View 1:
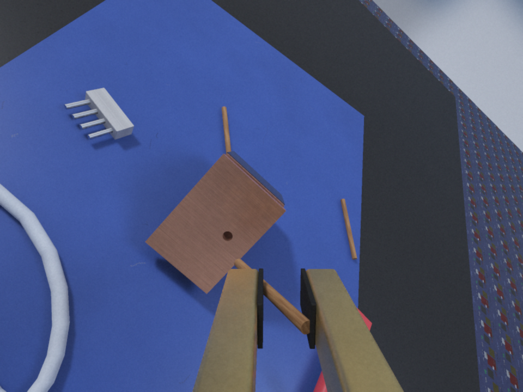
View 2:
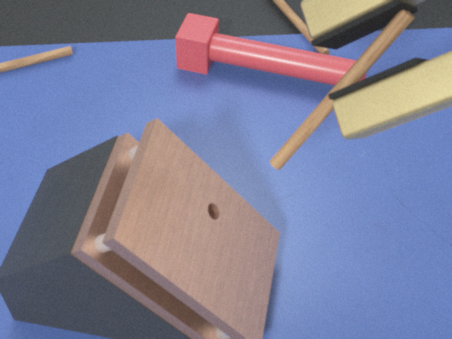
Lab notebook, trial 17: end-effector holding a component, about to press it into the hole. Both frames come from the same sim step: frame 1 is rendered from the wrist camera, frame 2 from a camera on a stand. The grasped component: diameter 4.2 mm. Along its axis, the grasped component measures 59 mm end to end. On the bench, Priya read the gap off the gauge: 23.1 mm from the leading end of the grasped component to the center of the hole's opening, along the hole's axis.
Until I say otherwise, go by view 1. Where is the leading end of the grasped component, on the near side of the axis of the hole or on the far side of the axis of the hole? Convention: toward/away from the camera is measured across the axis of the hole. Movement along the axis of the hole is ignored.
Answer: Far side
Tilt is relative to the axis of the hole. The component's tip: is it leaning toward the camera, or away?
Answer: away
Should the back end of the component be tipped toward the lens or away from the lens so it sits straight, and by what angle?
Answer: Away from the lens, 10°
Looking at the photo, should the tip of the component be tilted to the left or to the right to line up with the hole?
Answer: To the right.
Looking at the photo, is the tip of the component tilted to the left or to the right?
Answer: To the left.
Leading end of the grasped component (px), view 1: (238, 263)
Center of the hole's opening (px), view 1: (227, 236)
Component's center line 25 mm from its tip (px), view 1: (260, 283)
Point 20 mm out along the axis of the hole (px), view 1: (222, 248)
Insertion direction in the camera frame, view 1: [0.01, -0.16, 0.99]
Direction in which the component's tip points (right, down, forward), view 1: [-0.42, -0.13, 0.90]
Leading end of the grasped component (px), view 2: (275, 164)
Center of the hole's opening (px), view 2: (213, 211)
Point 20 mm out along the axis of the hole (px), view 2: (263, 194)
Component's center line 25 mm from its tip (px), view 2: (327, 105)
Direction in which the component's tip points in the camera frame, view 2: [-0.56, 0.67, 0.49]
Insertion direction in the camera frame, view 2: [-0.76, 0.29, 0.58]
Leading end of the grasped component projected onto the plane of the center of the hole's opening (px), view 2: (217, 186)
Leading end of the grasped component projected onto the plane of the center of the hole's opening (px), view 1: (242, 246)
